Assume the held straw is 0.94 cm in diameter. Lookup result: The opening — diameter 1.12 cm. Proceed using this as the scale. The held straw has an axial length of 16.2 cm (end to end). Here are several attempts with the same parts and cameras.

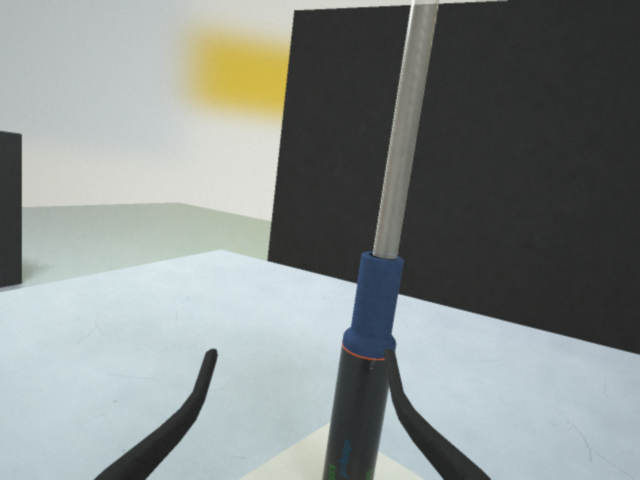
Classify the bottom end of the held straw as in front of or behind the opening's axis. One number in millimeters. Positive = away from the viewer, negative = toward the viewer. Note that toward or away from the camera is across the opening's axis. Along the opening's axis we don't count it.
0.3
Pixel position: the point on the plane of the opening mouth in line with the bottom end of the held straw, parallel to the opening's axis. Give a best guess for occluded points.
[384, 256]
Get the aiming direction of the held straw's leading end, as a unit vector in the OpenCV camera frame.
[-0.13, 0.98, 0.18]
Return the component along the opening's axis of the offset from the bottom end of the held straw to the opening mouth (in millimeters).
0.2

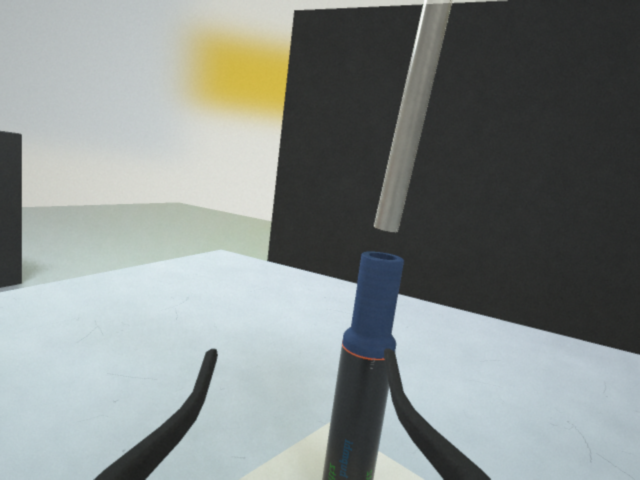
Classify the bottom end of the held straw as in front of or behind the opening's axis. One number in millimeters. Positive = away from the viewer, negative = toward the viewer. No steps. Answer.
-1.6
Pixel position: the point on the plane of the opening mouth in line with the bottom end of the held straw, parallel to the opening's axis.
[381, 256]
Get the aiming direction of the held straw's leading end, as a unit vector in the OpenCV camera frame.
[-0.19, 0.96, 0.21]
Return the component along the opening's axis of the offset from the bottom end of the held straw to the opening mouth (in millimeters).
11.2

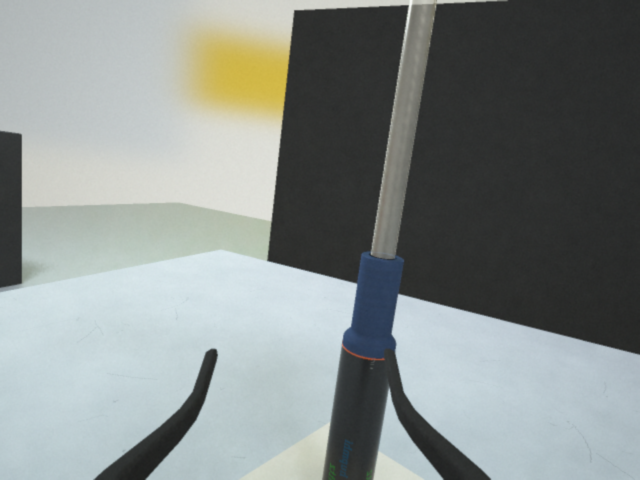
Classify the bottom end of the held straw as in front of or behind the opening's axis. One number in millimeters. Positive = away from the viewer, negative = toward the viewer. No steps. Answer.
0.0
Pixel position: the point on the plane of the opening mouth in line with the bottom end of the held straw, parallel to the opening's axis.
[382, 256]
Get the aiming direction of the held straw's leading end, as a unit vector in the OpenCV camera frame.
[-0.13, 0.98, 0.18]
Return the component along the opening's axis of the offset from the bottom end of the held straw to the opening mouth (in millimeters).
0.1

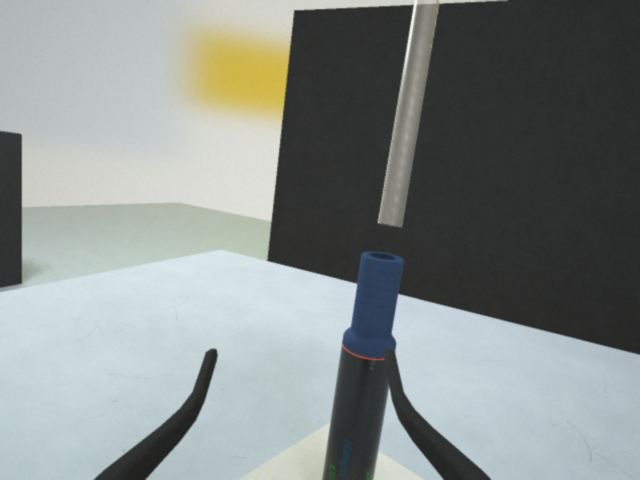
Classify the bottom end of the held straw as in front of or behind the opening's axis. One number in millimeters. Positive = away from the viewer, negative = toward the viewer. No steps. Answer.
1.6
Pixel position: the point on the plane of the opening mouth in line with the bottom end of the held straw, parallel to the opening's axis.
[384, 255]
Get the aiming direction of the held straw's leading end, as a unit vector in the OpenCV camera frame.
[-0.16, 0.99, 0.02]
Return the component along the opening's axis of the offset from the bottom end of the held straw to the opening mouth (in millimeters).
12.6

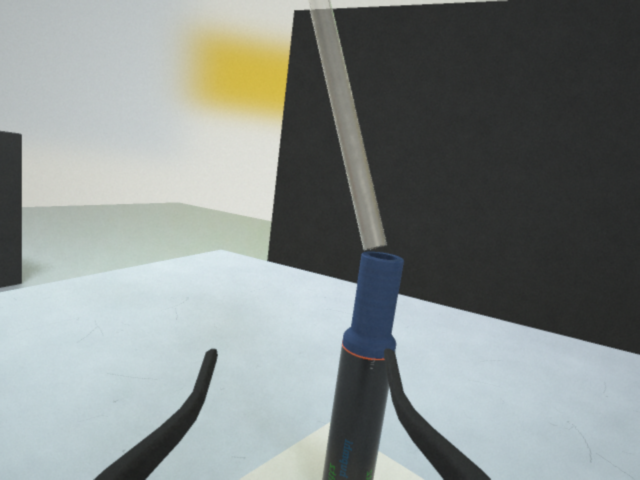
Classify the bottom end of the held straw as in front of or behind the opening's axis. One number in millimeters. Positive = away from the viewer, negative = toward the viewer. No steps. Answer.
1.9
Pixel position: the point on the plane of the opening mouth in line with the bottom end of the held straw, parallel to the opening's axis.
[374, 254]
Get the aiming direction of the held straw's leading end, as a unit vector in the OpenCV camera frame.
[0.21, 0.97, -0.11]
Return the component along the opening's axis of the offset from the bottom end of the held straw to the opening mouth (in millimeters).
2.7

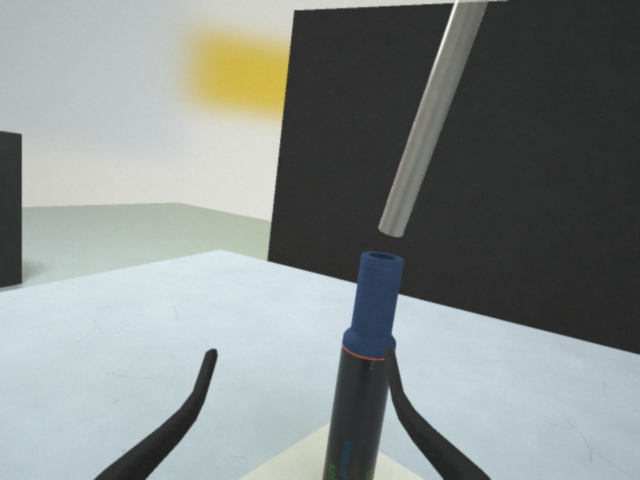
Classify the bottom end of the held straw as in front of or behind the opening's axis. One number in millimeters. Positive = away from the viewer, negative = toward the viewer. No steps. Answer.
-4.5
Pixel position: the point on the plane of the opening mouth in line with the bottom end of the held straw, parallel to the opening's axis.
[386, 259]
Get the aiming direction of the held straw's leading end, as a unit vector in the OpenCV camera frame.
[-0.25, 0.89, 0.39]
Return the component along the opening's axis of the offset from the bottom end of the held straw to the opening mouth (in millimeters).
11.0

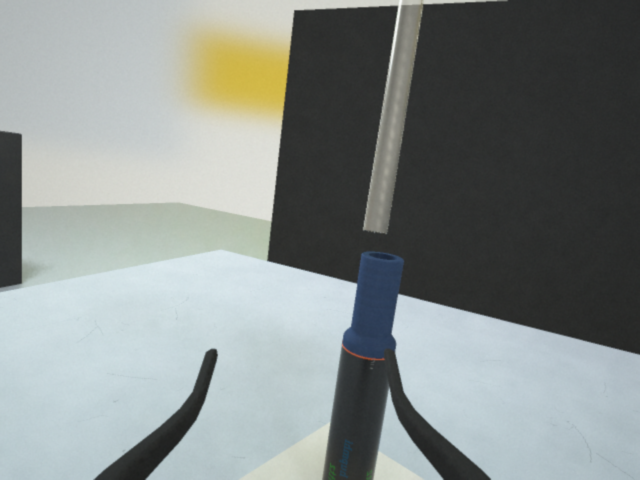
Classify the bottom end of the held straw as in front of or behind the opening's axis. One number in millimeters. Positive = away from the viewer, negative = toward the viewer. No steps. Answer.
0.2
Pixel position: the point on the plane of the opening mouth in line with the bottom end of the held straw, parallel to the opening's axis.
[371, 254]
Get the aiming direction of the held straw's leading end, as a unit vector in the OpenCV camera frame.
[-0.16, 0.99, -0.01]
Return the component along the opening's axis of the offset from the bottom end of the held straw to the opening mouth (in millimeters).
9.2

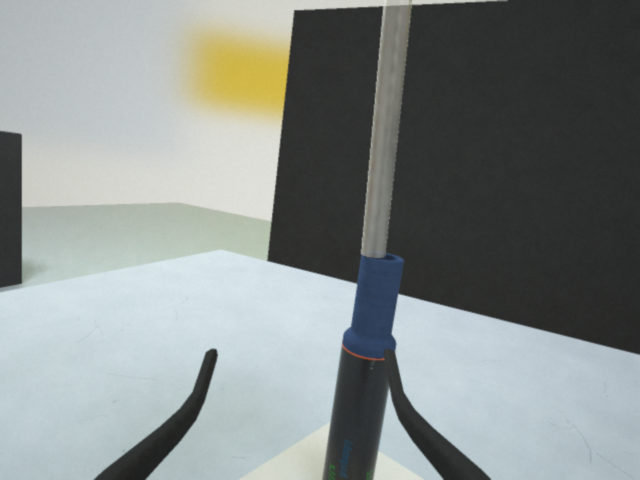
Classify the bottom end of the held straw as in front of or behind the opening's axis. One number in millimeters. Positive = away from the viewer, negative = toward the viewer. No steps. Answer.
-2.2
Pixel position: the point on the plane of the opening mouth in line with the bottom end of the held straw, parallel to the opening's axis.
[373, 255]
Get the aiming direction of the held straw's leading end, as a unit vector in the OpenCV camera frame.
[-0.06, 0.97, 0.24]
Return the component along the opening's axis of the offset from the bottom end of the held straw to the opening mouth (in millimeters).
0.6
